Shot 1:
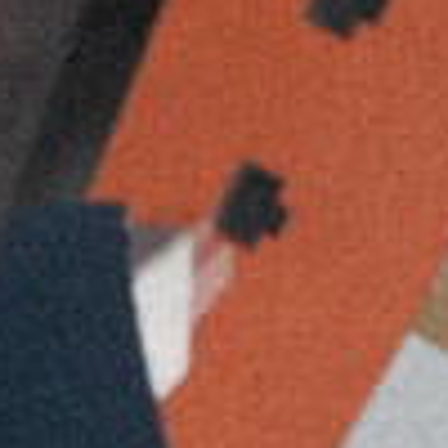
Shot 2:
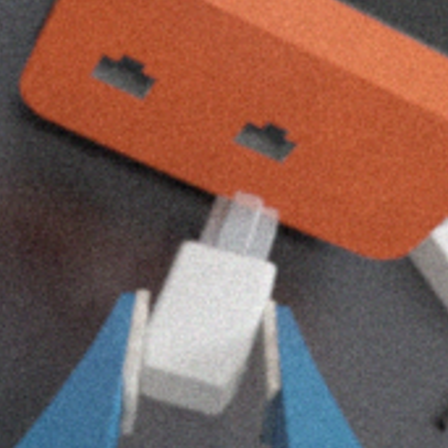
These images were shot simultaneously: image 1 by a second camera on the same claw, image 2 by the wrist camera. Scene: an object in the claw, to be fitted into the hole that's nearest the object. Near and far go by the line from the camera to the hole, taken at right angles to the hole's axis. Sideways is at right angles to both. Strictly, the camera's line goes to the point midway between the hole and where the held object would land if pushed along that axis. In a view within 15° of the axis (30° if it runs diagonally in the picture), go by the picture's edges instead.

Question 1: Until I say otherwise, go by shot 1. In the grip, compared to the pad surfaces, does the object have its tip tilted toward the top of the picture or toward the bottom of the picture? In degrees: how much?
13 degrees down

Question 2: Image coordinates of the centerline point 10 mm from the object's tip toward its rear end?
(154, 281)

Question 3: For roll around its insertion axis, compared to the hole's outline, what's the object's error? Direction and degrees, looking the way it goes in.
Counterclockwise 23°

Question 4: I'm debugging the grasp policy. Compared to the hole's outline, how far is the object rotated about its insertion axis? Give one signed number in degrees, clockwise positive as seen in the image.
-23°

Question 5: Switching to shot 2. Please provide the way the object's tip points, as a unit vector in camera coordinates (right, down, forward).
[0.30, -0.51, 0.81]

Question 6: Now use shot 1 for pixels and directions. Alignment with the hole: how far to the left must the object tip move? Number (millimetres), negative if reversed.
-1

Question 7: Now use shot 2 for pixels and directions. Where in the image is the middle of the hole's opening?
(265, 142)

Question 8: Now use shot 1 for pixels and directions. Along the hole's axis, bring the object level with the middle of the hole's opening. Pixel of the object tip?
(244, 190)

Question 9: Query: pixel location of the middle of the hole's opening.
(246, 205)

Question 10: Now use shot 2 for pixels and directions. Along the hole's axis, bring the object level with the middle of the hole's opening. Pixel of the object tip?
(255, 142)

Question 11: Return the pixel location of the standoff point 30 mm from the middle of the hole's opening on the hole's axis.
(252, 259)

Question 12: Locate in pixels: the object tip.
(246, 214)

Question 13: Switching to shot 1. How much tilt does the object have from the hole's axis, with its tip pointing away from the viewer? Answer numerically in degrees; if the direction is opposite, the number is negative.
+10

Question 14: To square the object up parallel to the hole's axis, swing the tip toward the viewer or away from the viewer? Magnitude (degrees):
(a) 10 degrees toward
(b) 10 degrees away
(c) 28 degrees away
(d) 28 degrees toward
a

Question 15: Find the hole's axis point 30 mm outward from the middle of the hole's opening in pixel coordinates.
(148, 312)

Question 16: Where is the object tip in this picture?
(184, 256)
